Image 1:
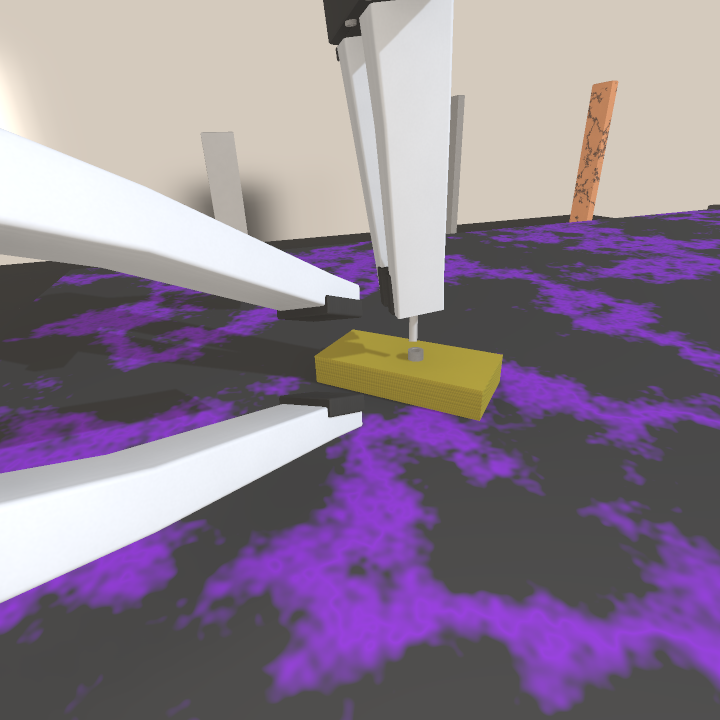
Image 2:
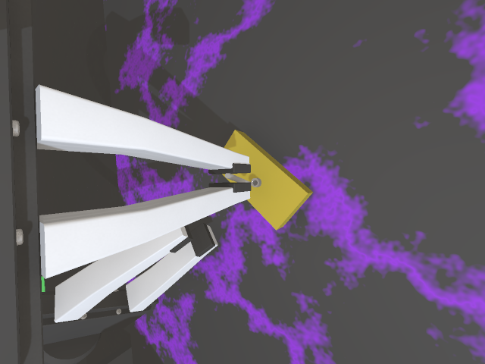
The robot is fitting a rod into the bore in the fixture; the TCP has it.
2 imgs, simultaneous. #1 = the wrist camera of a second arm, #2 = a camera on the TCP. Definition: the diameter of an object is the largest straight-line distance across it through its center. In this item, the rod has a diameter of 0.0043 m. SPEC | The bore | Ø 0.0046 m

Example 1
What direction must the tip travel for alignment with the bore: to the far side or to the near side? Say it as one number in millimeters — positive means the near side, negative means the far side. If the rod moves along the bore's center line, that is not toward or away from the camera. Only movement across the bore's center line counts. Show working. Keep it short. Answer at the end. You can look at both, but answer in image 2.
Image 2: tip at [249, 184], bore at [254, 182]
Image 1: tip at [412, 341], bore at [415, 350]
Let g be the gap along the axis, d the offset away from image 2's camera, and s the offset downward in image 2
s ≈ 1.1 mm
In image 2 it looks 4.8 mm out along the axis: 0.49 g + 0.87 d - 0.01 s = 4.8
In image 1 it looks 4.6 mm out along the axis: 0.91 g - 0.16 d - 0.38 s = 4.6
Solving: g = 5.9 mm, d = 2.2 mm
=> 2.2
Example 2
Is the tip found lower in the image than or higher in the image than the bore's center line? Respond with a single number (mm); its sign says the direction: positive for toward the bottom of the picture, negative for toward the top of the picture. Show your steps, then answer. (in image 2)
Tip at [249, 184], bore at [254, 182]
Gap along the axis ≈ 5.9 mm
Pushed straight in, it lands at [252, 184]
Its miss has a component of 1.2 px toward the bottom of the picture
Scale that way ≈ 1.14 px/mm
Offset = 1.2 / 1.14 = 1.1 mm
=> 1.1
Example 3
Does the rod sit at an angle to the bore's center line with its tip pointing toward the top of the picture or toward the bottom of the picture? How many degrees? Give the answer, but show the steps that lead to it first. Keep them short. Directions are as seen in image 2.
Tip at [249, 184]
30 mm back along its center line: [231, 177]
If it were straight, that would be at [228, 185]
The difference has a component of 8.6 px toward the top of the picture
At about 1.36 px/mm, that's 8.6 / 1.36 = 6.3 mm
Its rear end leans asin(6.3 / 30) = 12° that way, so its tip points toward the bottom of the picture
=> Down, 12°
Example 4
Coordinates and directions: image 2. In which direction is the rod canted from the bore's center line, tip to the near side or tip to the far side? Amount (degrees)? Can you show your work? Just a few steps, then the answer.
Tip at [249, 184]
30 mm back along its center line: [231, 177]
If it were straight, that would be at [228, 185]
The difference has a component of 3.2 px to the near side
At about 1.1 px/mm, that's 3.2 / 1.1 = 2.9 mm
Its rear end leans asin(2.9 / 30) = 6° that way, so its tip points to the far side
=> Far side, 6°
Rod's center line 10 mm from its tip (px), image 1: [413, 321]
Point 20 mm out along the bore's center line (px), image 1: [416, 313]
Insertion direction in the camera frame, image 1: [0.03, 0.90, 0.43]
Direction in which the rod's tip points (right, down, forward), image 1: [0.00, 0.98, 0.21]
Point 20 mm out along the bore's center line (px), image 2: [242, 183]
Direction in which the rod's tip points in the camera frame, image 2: [0.43, 0.20, 0.88]
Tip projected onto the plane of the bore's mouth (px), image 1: [412, 351]
